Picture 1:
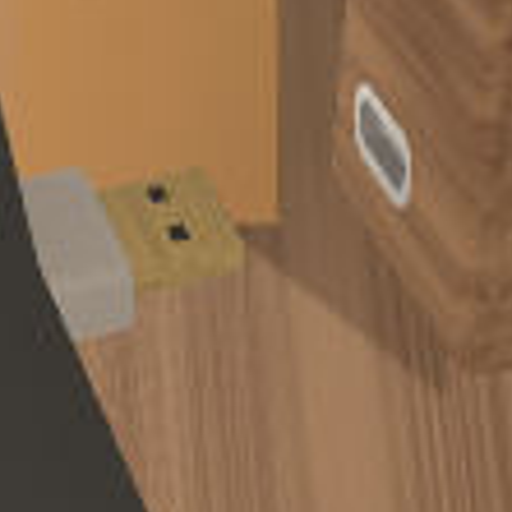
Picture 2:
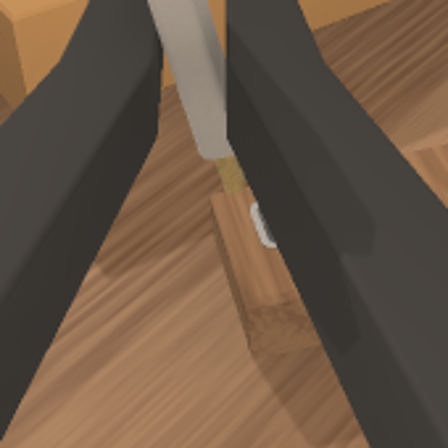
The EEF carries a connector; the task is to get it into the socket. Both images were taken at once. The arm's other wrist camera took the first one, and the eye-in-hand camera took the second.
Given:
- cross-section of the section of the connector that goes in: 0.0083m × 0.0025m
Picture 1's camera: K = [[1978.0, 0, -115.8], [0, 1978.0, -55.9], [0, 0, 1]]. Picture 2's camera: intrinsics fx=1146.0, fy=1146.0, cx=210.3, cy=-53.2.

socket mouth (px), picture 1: [382, 144]
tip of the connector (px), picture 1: [222, 217]
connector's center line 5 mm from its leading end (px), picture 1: [140, 236]
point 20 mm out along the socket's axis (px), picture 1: [41, 154]
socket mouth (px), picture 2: [272, 222]
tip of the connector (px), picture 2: [233, 171]
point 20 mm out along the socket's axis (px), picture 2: [257, 89]
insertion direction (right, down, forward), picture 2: [0.11, 0.91, 0.41]
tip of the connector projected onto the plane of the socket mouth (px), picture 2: [241, 231]
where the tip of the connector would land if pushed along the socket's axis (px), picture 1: [377, 212]
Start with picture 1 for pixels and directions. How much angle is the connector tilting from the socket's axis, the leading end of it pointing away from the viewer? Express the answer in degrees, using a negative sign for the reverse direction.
1
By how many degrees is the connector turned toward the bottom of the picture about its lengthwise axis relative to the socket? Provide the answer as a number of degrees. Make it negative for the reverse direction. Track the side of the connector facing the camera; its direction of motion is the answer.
11
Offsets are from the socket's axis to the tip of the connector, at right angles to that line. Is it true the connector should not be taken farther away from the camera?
Yes
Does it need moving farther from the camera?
No.
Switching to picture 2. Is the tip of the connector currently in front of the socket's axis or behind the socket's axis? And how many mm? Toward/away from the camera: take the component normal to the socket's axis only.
1 mm in front
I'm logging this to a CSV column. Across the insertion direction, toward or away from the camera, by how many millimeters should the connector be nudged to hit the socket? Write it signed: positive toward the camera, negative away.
-1
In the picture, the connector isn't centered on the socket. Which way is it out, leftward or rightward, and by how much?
Leftward, 4 mm
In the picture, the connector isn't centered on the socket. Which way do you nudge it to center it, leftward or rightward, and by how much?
Rightward, 4 mm
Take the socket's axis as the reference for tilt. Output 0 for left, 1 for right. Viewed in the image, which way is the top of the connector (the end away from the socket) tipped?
0
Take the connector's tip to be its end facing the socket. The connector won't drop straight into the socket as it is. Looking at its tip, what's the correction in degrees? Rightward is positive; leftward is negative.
-8°
